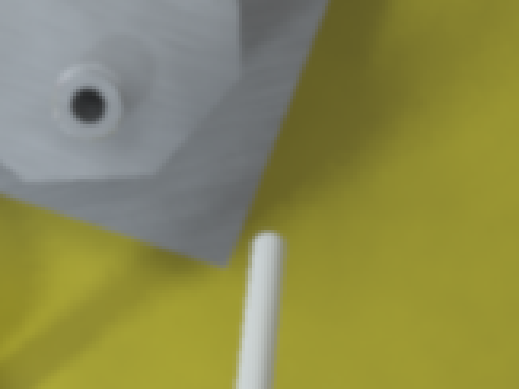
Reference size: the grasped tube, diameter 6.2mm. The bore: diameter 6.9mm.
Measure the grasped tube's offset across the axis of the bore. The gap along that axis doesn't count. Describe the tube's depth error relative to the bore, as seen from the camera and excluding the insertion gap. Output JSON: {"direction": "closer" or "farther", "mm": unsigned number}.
{"direction": "farther", "mm": 19.8}

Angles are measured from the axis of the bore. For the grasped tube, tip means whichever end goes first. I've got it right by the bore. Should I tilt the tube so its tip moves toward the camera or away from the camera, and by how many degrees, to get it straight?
Tip away from the camera, 21°

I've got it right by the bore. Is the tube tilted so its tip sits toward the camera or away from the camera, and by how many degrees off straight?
Tip toward the camera, 21°

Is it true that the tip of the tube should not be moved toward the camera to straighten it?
Yes

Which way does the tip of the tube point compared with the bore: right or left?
Right

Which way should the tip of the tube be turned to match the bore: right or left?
Left

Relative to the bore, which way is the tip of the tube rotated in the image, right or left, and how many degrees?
Right, 4 degrees

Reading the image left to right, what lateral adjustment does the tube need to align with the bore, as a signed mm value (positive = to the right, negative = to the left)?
-36.4 mm

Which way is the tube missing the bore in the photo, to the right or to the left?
It's missing it to the right.

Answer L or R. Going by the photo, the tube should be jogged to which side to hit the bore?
L
